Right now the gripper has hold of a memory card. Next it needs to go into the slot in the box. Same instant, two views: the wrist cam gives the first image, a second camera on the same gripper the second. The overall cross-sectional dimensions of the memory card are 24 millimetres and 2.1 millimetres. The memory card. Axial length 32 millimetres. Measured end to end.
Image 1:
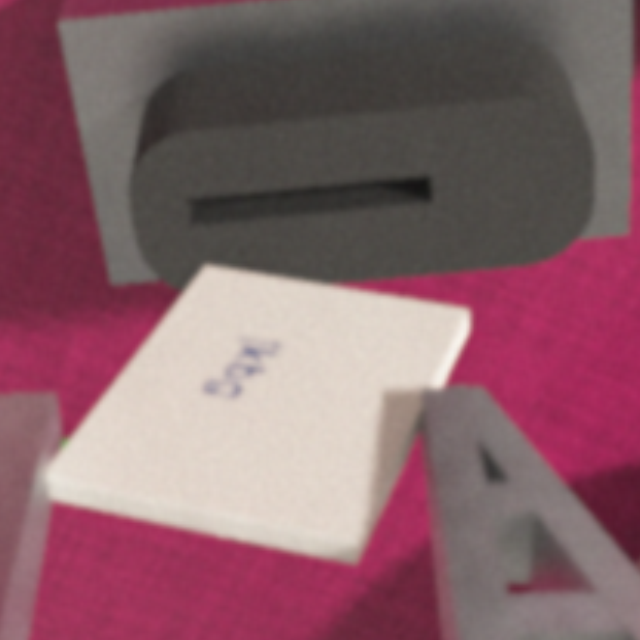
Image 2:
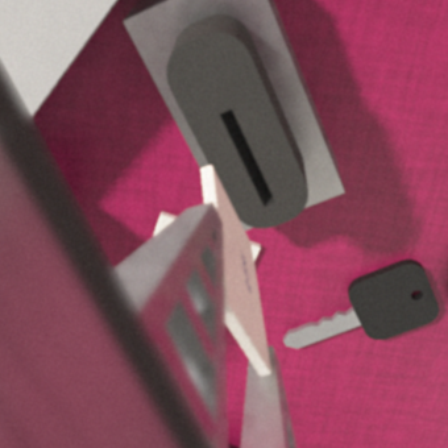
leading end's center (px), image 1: (335,296)
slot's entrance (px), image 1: (309,200)
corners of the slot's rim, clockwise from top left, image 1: (185,199), (431,175), (433,202), (190,226)
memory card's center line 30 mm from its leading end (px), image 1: (205,503)
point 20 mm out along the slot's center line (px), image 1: (312,301)
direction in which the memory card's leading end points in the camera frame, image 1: [0.31, -0.55, 0.77]
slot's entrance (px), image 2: (248,160)
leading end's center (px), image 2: (227,208)
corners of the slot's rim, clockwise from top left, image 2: (219,114), (231,108), (276,202), (264,207)
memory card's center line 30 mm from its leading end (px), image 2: (244,334)
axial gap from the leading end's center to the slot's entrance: 25.0 mm
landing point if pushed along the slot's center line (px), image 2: (231,157)
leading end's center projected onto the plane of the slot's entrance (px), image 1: (328,169)
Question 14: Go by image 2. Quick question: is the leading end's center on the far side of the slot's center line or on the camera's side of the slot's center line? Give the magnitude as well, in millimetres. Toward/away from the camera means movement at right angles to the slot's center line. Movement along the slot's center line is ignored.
camera's side, 0.5 mm
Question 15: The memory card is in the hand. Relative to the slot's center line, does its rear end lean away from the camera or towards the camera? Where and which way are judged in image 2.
away
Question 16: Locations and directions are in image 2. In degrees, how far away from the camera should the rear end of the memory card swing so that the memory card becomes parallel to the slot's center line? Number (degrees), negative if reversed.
-18
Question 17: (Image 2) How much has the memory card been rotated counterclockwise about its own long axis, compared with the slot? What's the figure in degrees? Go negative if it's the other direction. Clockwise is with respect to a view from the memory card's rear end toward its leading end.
-5
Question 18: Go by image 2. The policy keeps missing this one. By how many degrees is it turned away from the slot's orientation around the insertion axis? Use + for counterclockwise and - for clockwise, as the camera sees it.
-5°
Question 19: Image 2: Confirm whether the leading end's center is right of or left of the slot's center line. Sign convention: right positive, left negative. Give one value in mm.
-4.0
